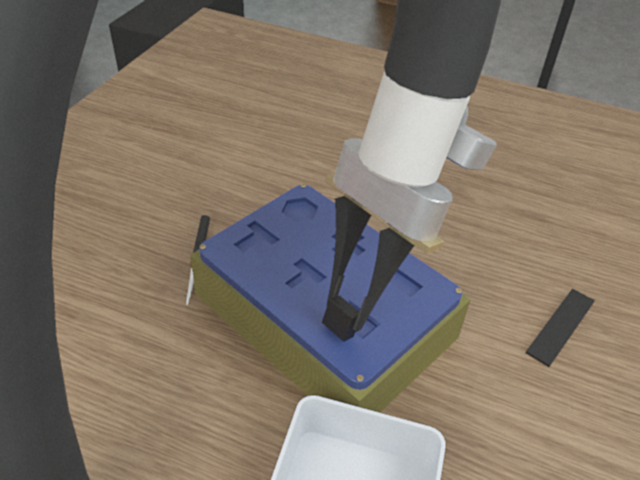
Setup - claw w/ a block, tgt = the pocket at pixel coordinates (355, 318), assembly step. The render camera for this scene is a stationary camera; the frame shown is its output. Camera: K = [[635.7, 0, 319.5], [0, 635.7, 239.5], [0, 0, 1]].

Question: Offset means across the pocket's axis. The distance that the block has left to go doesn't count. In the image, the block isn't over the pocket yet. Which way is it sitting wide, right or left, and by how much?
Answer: Left, 14 mm
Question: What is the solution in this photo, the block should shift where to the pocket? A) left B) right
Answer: B
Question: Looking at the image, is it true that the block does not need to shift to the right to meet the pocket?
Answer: No
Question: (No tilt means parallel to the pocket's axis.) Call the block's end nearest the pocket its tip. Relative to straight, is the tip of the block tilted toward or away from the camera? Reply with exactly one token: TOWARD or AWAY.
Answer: TOWARD
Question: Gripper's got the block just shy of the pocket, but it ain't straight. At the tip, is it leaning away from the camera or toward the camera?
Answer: Toward
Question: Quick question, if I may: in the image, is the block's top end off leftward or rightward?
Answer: It is off 11° rightward.
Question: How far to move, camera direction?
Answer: 16 mm away from the camera.
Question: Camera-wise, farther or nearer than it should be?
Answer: Nearer
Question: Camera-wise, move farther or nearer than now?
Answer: Farther
